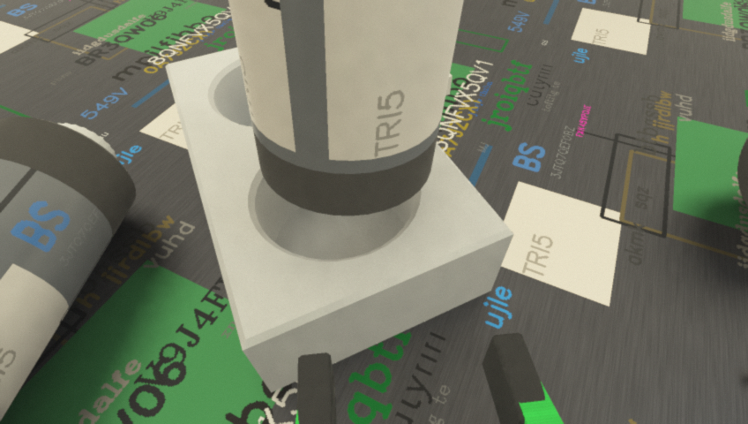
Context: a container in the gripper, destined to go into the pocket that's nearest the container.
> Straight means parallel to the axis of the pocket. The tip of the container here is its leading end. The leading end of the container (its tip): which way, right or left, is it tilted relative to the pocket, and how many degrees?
Left, 4°
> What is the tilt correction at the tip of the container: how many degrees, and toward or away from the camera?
5° away from the camera
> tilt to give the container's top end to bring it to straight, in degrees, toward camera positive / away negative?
+5°
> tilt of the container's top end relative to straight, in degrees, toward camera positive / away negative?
-5°
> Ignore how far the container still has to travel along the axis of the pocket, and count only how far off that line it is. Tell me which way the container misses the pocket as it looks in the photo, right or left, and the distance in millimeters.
Right, 5.3 millimeters
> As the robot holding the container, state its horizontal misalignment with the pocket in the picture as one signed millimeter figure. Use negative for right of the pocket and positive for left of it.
-5.3 mm
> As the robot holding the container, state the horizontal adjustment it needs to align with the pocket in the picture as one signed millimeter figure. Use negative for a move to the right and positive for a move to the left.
+5.3 mm
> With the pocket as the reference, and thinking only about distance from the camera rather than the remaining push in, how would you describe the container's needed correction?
Further from the camera
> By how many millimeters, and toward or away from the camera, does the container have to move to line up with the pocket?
1.0 mm away from the camera.
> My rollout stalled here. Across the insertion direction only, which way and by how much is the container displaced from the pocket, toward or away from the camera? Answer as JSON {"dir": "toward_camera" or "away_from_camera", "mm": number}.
{"dir": "toward_camera", "mm": 1.0}
